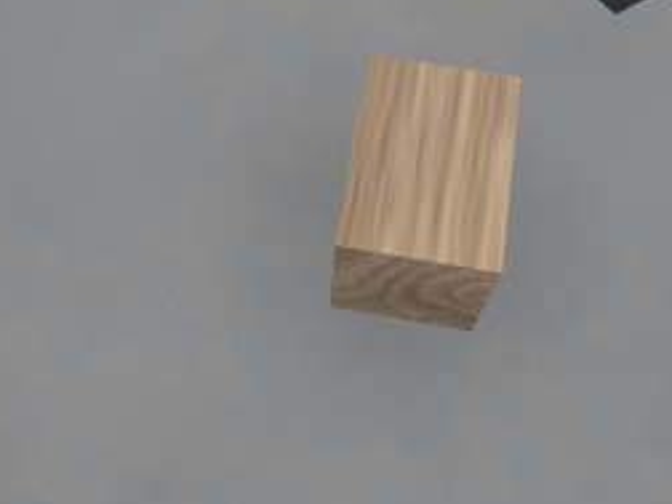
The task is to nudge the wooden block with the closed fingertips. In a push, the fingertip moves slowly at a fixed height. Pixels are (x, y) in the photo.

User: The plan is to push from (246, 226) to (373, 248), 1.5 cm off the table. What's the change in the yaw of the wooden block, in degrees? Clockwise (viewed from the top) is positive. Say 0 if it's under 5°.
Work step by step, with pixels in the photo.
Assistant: In the photo, it goes mostly right.
The center of mass is at (421, 196). Projected to the push's height, it's at (418, 207).
The push's line passes below the center of mass.
Pushing right, below the center of mass, turns it counterclockwise.
Answer: -35
